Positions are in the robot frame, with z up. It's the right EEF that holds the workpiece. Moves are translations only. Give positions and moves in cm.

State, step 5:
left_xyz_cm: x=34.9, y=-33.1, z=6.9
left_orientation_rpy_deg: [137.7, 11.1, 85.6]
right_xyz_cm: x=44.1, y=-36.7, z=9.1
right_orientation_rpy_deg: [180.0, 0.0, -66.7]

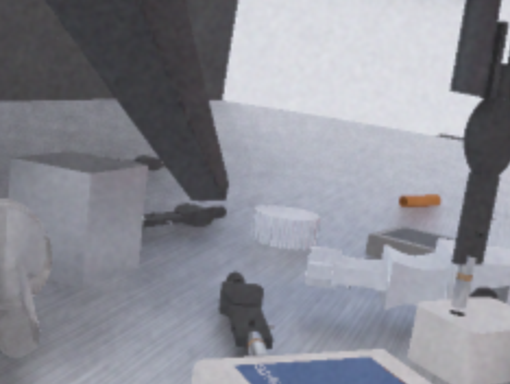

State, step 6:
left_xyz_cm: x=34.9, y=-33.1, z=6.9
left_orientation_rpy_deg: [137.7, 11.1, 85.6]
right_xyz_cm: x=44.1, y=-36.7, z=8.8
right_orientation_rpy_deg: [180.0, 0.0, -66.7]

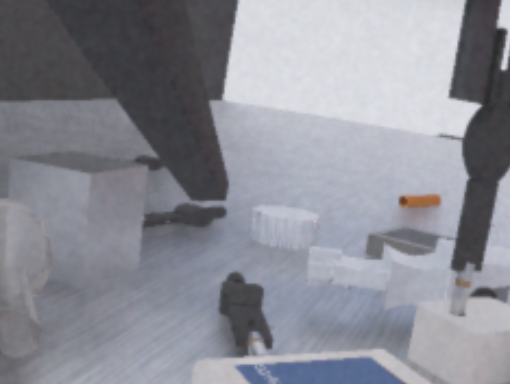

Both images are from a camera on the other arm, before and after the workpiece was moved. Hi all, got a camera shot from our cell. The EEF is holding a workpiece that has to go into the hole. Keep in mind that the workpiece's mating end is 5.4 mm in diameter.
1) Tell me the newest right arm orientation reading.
[180.0, 0.0, -66.7]

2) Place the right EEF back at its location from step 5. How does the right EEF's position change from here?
x=0.0, y=0.0, z=0.3
